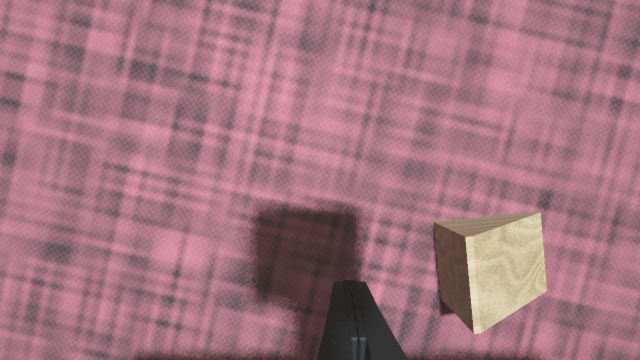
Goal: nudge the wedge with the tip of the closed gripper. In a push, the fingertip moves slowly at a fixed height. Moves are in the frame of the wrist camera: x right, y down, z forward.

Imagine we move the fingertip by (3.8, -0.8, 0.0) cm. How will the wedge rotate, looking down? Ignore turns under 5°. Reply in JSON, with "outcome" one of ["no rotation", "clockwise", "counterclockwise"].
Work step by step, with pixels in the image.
The push goes from (348, 290) to (466, 267).
In the image, it goes mostly right.
The center of mass is at (487, 263).
The push's line passes through the center of mass.
Pushing right, through the center of mass, slides it with almost no turn.
Answer: {"outcome": "no rotation"}
